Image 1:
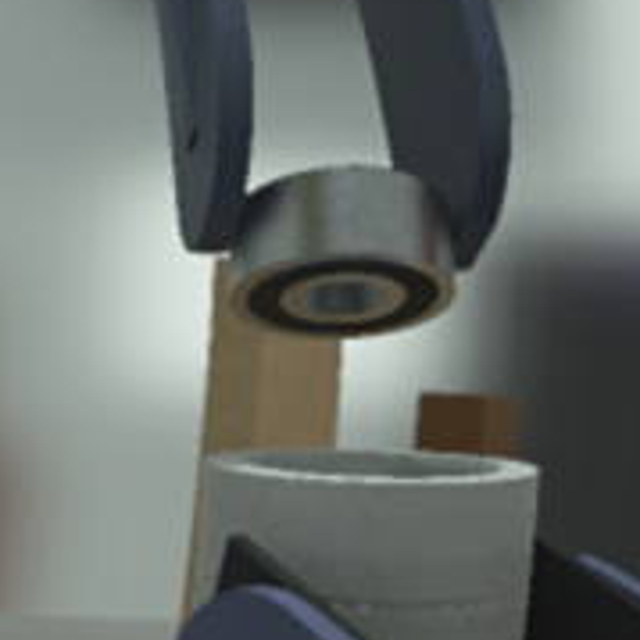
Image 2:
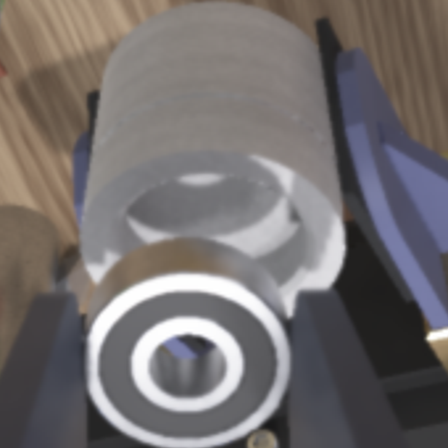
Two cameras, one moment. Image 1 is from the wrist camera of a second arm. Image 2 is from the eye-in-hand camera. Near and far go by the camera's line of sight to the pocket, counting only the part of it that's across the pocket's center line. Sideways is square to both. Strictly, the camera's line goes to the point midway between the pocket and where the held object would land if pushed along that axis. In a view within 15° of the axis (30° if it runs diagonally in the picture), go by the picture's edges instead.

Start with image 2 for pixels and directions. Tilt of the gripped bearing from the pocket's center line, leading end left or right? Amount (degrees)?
2 deg left

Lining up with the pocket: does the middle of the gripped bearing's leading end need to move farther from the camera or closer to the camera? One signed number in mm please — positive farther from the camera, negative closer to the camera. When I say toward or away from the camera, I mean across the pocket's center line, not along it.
+2.4

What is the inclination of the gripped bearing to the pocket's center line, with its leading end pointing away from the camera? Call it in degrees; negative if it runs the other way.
+19

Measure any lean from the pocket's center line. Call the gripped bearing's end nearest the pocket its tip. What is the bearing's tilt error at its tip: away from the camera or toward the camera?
The tip is off by 19° away from the camera.

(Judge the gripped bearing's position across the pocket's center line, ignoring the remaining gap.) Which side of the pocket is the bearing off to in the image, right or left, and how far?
Left, 2.1 mm

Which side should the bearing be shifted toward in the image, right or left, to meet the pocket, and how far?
Right, 2.1 mm
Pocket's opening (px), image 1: (370, 464)
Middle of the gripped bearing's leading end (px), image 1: (343, 299)
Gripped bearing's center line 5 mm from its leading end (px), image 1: (340, 237)
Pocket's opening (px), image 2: (212, 249)
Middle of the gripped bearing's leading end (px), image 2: (187, 326)
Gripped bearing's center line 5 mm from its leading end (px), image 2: (187, 356)
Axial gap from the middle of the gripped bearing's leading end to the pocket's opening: 12.1 mm
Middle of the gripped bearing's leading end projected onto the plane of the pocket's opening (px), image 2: (192, 232)
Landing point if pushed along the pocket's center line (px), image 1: (338, 461)
